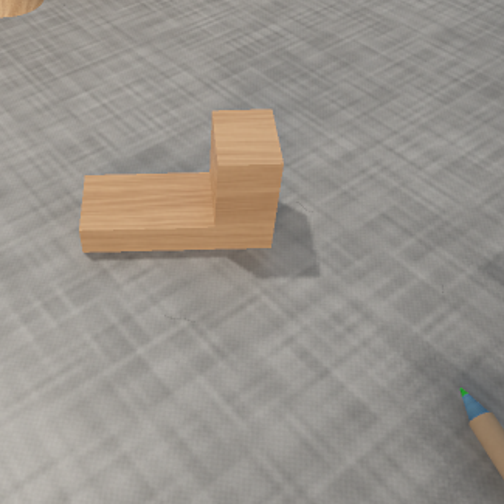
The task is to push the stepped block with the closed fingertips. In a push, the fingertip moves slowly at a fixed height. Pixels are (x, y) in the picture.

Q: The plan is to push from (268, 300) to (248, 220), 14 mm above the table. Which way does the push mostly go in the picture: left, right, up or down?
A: up

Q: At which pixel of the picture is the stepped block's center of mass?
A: (203, 193)

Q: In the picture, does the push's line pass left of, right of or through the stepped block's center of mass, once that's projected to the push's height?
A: Right of it

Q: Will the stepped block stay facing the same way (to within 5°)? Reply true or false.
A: false
